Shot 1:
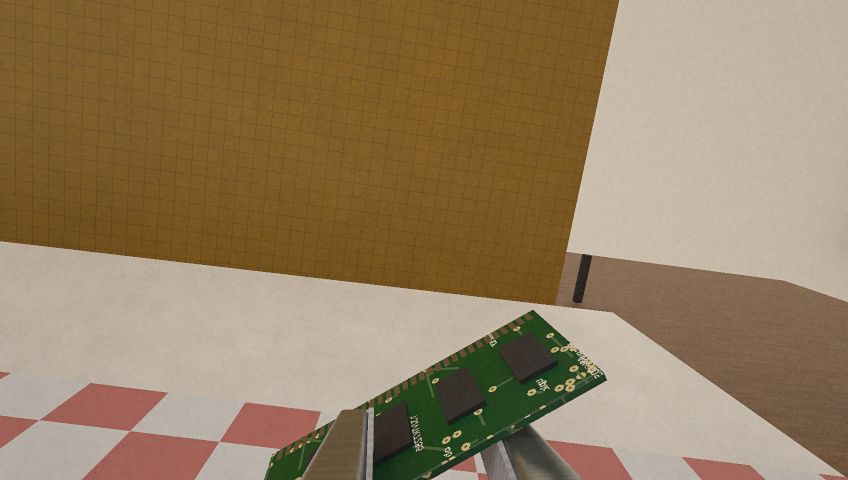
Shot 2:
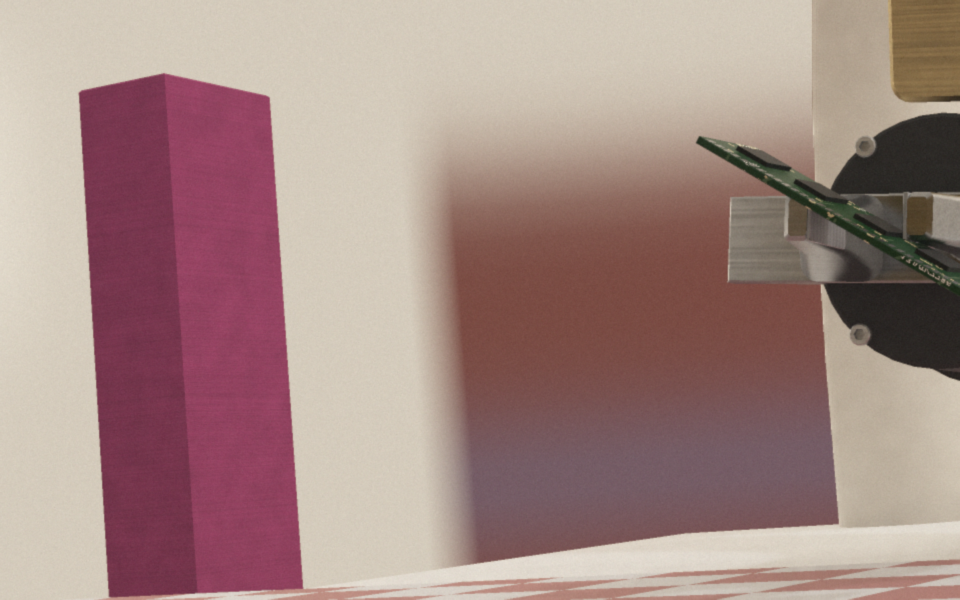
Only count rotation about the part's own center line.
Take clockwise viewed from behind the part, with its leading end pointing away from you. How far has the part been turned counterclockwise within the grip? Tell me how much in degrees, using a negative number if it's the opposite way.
+30
